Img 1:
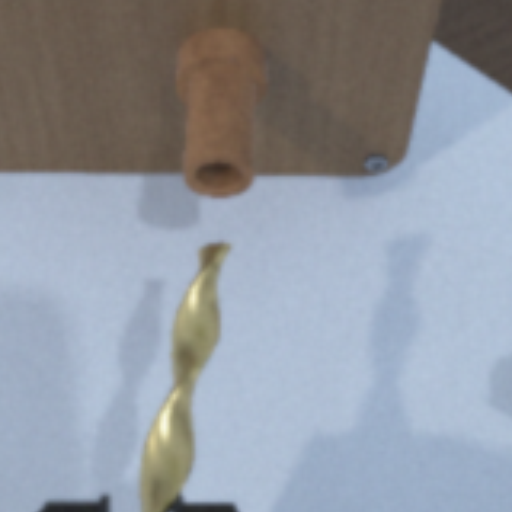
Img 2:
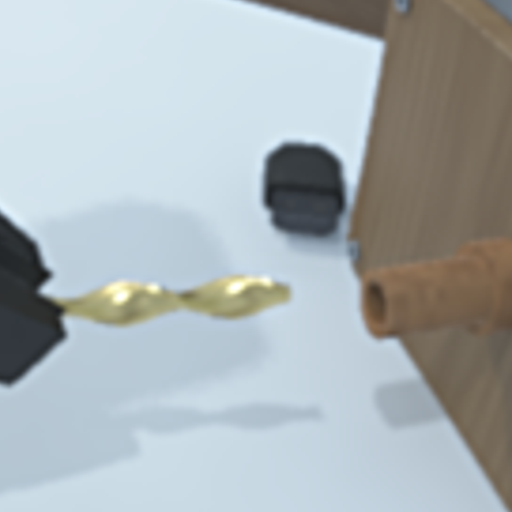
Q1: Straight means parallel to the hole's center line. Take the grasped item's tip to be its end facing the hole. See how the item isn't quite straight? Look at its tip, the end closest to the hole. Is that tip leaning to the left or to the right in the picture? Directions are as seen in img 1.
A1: Right
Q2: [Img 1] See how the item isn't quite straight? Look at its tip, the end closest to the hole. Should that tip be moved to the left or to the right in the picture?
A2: Left
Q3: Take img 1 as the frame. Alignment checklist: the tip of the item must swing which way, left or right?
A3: left
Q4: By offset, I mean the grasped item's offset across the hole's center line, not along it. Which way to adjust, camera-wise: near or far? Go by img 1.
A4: Far.
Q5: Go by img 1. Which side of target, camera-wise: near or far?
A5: Near.
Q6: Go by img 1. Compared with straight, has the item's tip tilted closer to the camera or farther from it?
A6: Closer to the camera.
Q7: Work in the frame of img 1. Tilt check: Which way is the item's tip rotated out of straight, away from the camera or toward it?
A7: The tip is rotated 5° toward the camera.
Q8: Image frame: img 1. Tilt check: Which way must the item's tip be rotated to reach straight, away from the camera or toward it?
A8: The tip must be rotated 5° away from the camera.
